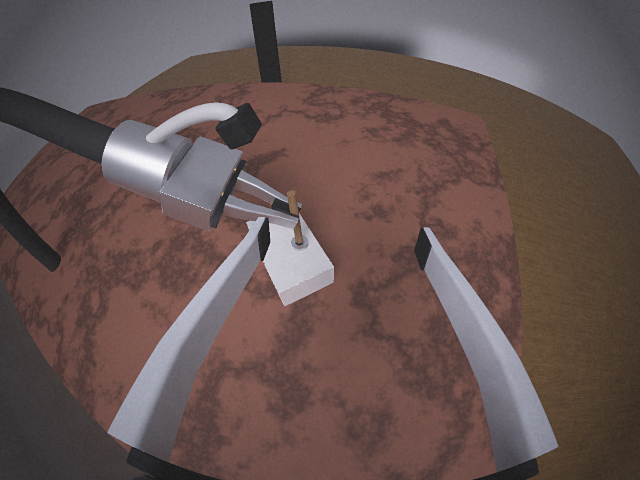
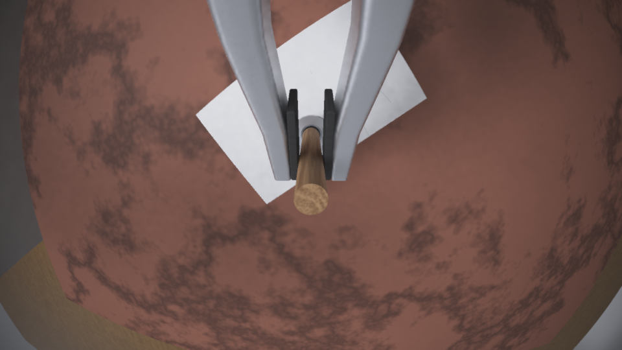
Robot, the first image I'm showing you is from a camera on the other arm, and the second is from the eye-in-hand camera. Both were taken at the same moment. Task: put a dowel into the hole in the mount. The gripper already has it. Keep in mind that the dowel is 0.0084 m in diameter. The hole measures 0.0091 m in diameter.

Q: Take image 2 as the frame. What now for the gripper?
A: It's lined up and straight, so guide it straight in.
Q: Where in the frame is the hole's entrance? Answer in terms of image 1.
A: (299, 241)
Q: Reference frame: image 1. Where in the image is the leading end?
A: (299, 240)
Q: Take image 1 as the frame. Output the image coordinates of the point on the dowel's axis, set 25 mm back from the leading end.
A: (296, 226)
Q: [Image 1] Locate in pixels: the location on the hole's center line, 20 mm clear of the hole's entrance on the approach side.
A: (297, 231)
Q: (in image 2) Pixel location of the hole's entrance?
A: (311, 134)
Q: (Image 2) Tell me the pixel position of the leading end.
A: (311, 135)
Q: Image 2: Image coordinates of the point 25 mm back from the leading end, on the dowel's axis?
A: (311, 148)
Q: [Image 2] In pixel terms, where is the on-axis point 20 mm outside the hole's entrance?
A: (311, 143)
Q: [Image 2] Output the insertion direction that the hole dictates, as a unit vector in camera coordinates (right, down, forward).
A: [0.00, -0.35, 0.94]
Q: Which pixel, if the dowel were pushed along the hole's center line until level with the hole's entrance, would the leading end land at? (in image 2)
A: (311, 134)
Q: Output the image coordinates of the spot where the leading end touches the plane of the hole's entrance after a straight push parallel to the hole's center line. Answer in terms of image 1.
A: (299, 241)
